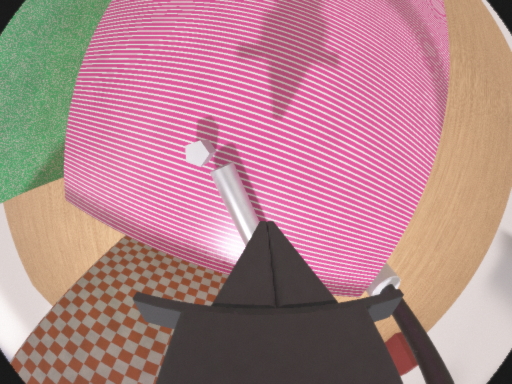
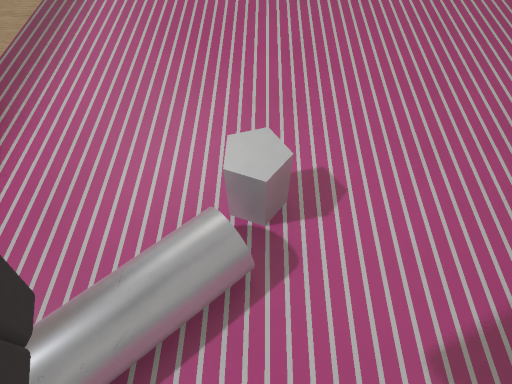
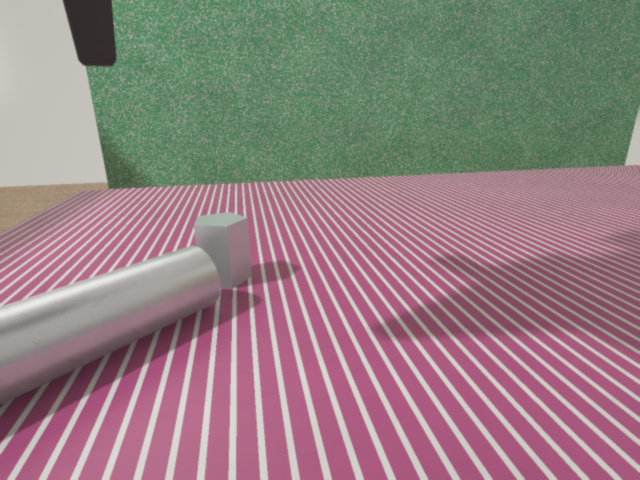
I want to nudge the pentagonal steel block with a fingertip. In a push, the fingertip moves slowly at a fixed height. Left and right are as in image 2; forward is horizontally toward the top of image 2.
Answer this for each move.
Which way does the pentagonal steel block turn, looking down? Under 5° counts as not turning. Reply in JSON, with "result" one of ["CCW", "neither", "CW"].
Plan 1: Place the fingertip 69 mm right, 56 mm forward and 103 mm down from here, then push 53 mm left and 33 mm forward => {"result": "CW"}
